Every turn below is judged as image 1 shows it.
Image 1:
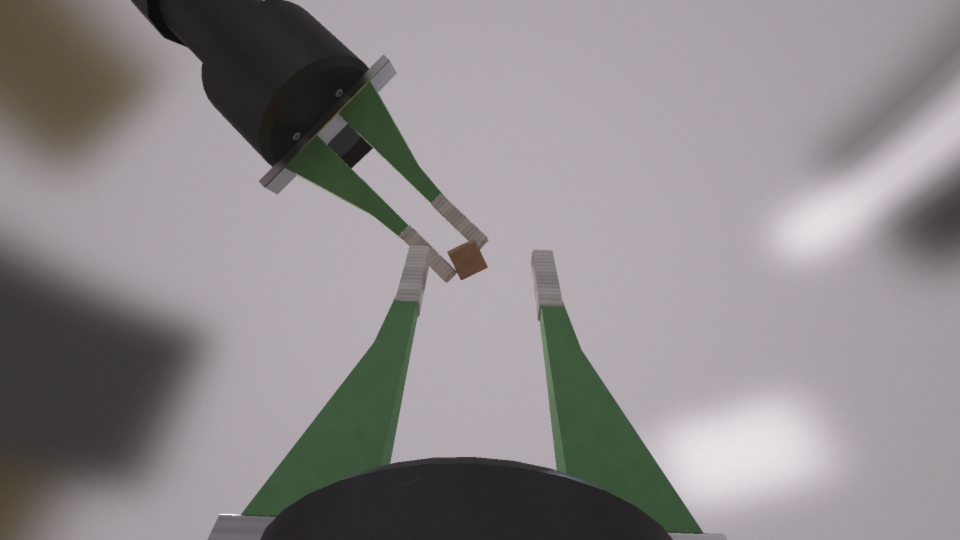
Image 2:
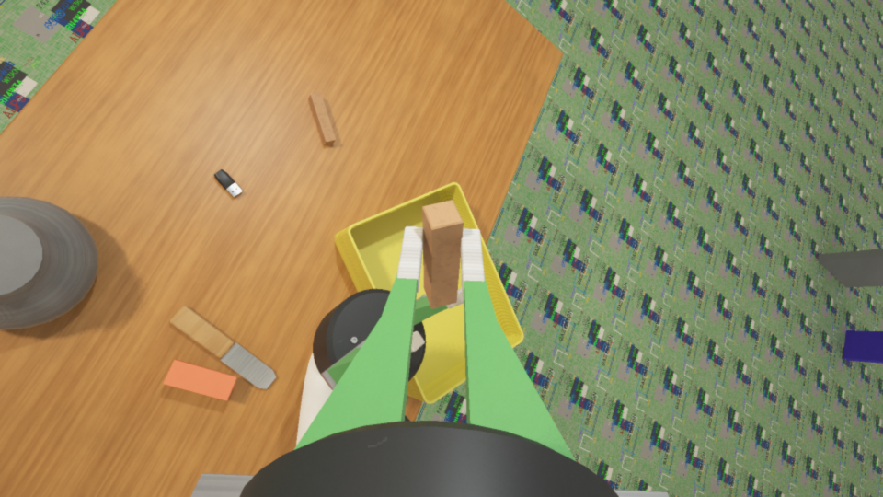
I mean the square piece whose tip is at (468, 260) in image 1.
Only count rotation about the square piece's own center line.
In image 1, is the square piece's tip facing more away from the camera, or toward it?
Toward
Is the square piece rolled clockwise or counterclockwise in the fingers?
Clockwise
